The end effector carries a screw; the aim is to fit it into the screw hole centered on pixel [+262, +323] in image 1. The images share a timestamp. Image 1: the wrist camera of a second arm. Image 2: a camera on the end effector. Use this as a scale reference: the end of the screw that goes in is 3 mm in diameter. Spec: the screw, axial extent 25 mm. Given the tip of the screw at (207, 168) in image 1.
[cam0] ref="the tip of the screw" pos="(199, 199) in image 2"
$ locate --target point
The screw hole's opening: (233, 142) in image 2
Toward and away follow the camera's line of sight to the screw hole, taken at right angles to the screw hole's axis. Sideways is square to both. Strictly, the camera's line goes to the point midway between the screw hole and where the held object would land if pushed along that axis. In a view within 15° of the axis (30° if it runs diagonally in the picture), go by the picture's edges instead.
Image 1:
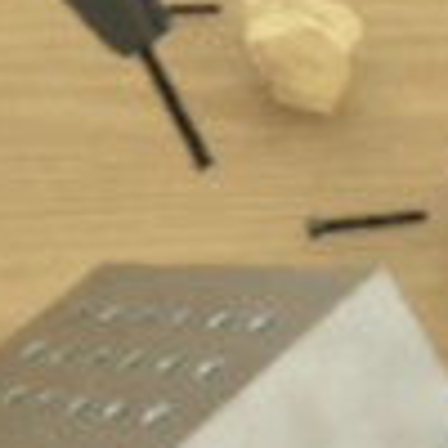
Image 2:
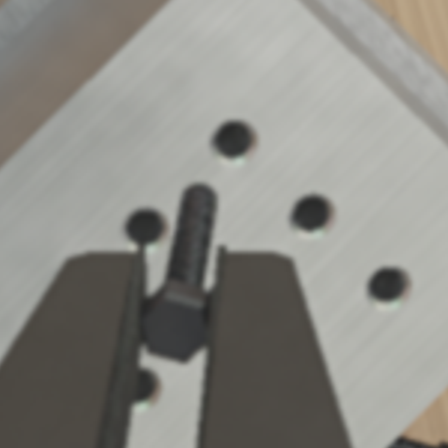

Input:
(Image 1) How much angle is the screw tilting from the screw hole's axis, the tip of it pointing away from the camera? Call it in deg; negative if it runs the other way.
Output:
-12
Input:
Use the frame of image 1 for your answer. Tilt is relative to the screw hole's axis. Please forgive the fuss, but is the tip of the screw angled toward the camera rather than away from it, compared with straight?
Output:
Yes
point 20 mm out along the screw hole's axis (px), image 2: (276, 224)
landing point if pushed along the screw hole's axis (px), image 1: (284, 295)
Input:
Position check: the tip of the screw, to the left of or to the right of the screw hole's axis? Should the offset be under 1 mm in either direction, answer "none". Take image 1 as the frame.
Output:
right
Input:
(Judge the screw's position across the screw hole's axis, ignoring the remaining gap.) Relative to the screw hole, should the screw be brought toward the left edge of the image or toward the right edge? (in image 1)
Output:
It should be brought toward the left edge.
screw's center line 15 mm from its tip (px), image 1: (154, 67)
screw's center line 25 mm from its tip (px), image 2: (175, 329)
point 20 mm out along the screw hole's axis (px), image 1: (186, 200)
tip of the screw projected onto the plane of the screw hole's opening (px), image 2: (162, 115)
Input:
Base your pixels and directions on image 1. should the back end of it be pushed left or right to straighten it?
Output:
left
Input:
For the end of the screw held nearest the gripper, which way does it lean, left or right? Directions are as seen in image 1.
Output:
right
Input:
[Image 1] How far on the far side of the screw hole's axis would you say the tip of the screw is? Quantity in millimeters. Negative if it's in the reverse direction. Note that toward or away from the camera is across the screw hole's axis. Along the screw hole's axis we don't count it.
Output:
5
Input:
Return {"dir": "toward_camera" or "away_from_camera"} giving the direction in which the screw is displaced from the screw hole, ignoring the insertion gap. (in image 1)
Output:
{"dir": "away_from_camera"}
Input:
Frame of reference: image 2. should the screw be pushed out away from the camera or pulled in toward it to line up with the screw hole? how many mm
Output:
pushed out away from the camera, 5 mm
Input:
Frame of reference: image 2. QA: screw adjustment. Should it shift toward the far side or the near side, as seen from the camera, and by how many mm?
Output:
Far side, 5 mm
